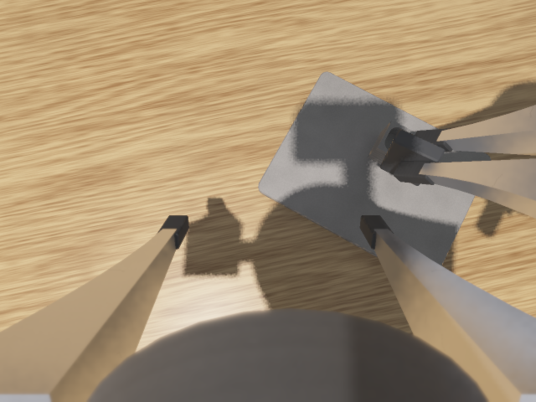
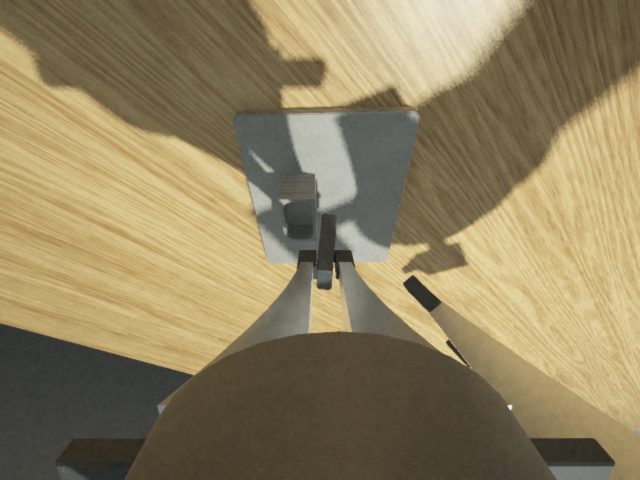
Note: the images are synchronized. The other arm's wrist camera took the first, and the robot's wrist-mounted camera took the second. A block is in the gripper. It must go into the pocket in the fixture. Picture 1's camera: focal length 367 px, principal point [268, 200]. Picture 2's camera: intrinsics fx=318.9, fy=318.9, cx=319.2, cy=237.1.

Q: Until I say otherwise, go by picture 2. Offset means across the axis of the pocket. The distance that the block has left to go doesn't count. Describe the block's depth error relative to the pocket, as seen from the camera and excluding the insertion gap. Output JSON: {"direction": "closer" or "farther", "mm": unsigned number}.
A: {"direction": "closer", "mm": 1.1}

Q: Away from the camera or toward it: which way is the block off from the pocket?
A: toward

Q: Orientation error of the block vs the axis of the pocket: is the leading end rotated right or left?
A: right

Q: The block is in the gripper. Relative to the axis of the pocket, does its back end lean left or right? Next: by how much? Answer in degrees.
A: left, 5°

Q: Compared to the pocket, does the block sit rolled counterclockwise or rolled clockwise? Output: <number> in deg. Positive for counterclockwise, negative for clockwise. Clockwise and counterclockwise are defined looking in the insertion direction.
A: -1

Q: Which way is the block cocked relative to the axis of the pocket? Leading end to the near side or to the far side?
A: near side

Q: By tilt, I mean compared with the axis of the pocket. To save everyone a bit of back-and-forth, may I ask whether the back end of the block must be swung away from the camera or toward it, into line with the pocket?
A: Toward
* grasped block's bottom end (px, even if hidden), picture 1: [401, 172]
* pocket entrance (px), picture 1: [411, 147]
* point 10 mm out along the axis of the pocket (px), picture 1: [418, 142]
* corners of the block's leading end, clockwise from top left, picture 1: [385, 158], [422, 175], [417, 185], [380, 168]
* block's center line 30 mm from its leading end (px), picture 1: [416, 148]
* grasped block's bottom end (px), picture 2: [329, 225]
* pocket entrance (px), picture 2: [299, 221]
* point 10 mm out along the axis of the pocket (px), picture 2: [298, 235]
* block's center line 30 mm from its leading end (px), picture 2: [324, 273]
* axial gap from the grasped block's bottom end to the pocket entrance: 3.5 mm
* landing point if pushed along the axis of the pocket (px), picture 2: [329, 221]
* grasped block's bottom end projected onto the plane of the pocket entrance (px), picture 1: [399, 173]
